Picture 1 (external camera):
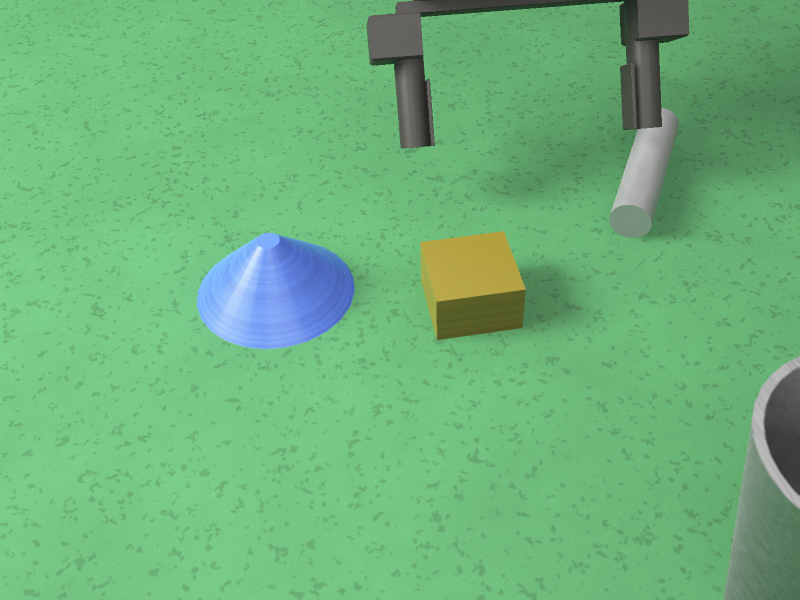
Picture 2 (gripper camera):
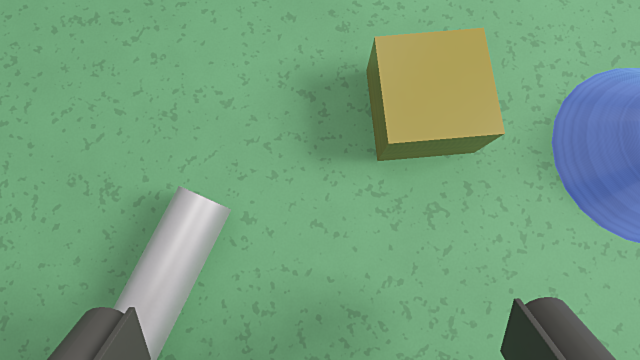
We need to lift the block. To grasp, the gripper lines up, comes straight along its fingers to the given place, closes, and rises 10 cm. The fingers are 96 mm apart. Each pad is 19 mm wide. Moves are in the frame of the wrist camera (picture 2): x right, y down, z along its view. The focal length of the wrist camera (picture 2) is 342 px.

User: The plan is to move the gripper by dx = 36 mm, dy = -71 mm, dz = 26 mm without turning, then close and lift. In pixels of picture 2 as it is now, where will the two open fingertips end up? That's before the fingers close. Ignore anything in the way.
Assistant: (289, 91) and (570, 85)

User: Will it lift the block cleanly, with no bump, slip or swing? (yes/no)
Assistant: yes
